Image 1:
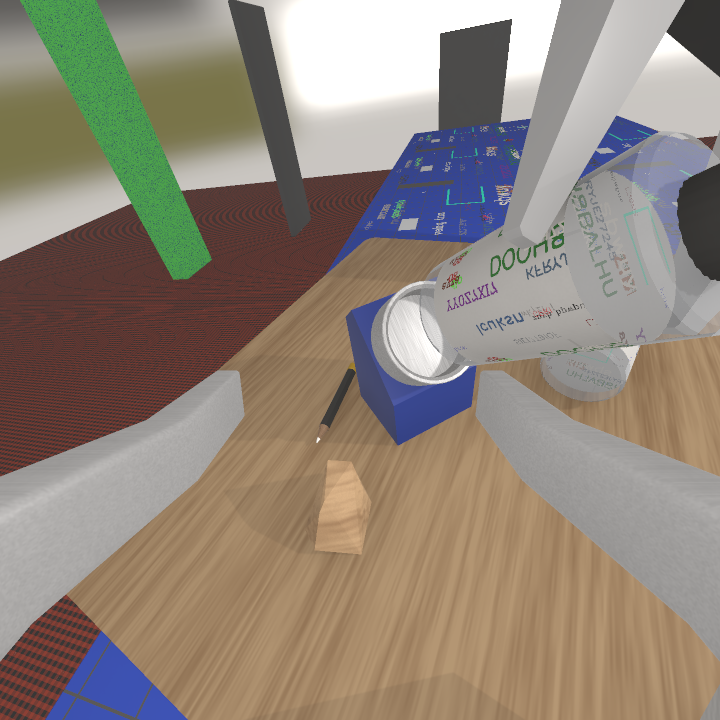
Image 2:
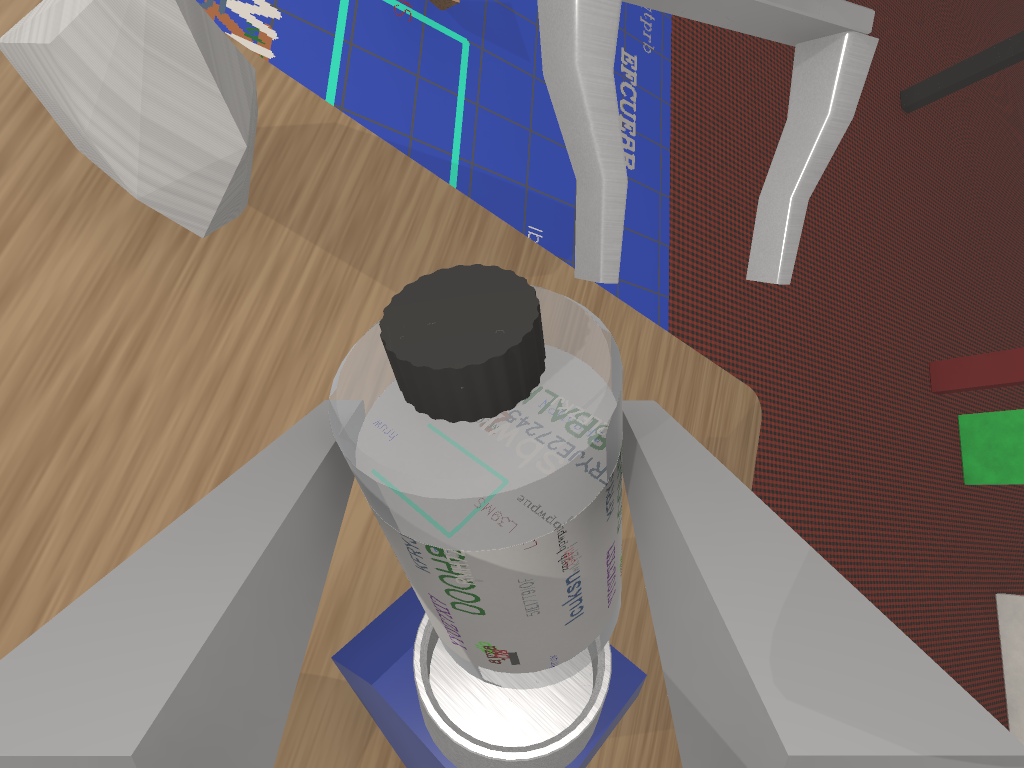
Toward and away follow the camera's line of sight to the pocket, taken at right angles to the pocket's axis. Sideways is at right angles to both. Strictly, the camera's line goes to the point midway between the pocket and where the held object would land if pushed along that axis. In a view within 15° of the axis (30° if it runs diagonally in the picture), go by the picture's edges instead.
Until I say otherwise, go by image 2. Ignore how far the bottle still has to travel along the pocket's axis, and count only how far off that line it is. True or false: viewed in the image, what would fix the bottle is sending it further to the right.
False
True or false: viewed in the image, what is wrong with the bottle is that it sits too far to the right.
True
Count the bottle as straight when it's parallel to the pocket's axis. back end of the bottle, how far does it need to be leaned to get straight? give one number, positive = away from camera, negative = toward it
+4°
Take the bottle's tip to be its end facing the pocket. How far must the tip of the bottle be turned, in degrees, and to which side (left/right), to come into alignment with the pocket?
8 degrees, left
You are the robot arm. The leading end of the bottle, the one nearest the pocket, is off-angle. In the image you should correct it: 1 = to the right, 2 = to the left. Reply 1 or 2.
2
